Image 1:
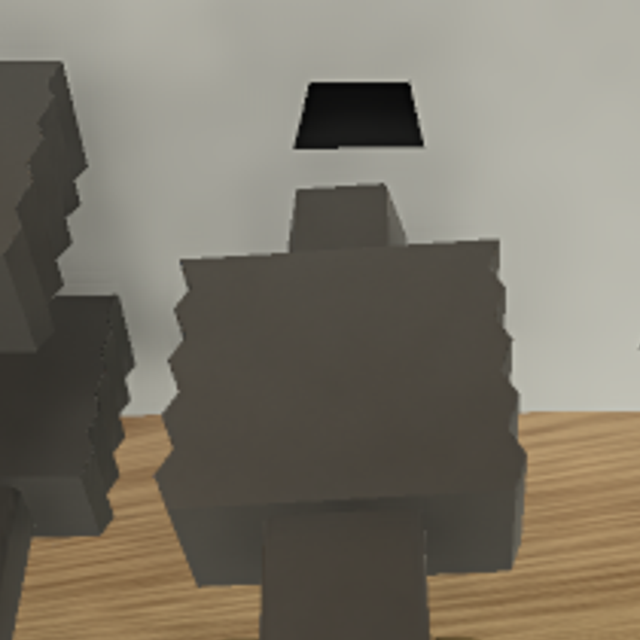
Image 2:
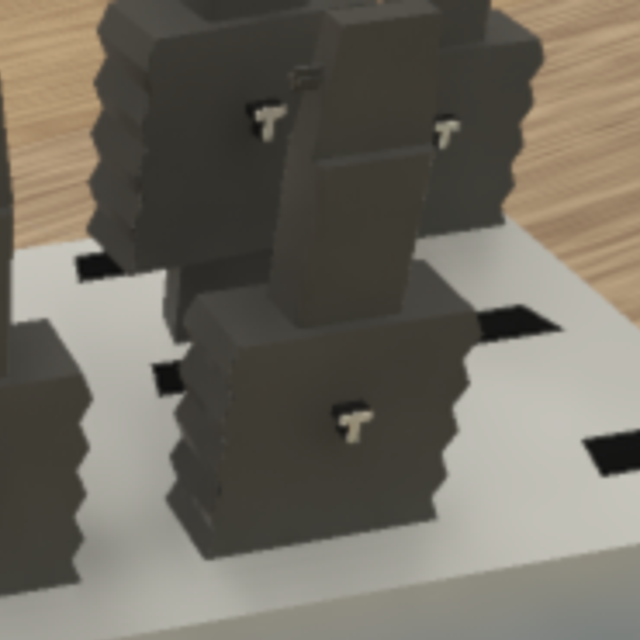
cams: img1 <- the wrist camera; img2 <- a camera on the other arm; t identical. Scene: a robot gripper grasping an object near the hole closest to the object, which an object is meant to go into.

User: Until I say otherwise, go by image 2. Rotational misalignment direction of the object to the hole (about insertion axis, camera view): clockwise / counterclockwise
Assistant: counterclockwise

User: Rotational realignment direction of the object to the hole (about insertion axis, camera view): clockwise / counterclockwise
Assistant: clockwise

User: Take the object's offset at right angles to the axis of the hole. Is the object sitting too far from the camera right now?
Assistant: No

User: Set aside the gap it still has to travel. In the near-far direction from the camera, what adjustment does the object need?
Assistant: Move it farther from the camera.

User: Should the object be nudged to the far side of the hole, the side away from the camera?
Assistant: Yes
